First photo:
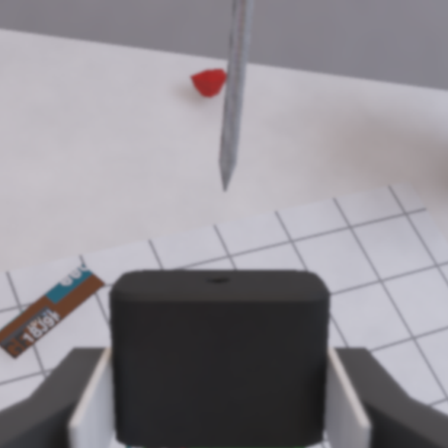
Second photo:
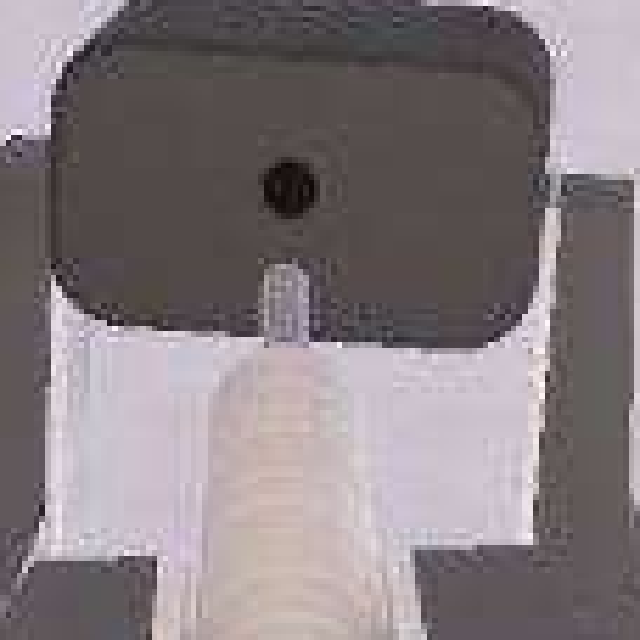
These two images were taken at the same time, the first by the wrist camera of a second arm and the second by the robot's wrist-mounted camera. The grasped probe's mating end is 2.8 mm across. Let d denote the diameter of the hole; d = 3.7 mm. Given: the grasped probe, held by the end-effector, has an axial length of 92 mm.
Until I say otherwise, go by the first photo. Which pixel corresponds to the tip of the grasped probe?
[224, 192]
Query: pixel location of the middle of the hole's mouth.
[217, 279]
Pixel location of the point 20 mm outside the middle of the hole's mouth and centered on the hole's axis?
[217, 147]
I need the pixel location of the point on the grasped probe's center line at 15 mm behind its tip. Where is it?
[235, 84]
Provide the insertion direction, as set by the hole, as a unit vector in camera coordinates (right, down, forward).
[0.00, 0.94, 0.34]
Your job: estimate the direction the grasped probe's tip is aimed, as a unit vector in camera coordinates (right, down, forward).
[-0.10, 0.94, 0.34]
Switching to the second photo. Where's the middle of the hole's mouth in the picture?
[288, 189]
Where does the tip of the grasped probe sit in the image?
[284, 270]
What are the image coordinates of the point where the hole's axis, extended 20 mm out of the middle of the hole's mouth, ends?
[258, 254]
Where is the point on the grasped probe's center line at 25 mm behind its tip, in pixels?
[285, 370]
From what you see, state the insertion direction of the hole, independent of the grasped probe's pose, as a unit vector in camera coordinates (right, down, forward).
[0.10, -0.40, 0.91]
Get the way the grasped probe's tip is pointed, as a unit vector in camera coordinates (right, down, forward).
[0.00, -0.41, 0.91]
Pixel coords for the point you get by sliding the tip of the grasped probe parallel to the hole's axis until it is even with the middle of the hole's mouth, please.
[303, 225]
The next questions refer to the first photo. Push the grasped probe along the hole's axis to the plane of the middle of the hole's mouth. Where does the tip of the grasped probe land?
[224, 282]
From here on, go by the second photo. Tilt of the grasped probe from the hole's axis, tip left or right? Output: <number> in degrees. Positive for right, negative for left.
-6
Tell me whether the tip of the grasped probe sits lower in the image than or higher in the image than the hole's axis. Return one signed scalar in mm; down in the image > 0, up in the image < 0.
2
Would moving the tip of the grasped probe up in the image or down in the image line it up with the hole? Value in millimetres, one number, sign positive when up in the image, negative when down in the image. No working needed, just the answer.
2
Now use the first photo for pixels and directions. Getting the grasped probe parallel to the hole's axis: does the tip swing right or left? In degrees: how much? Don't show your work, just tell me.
6 degrees right
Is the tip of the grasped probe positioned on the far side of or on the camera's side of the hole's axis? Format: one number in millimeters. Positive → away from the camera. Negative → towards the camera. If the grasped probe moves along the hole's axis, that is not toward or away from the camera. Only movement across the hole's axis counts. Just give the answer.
-2
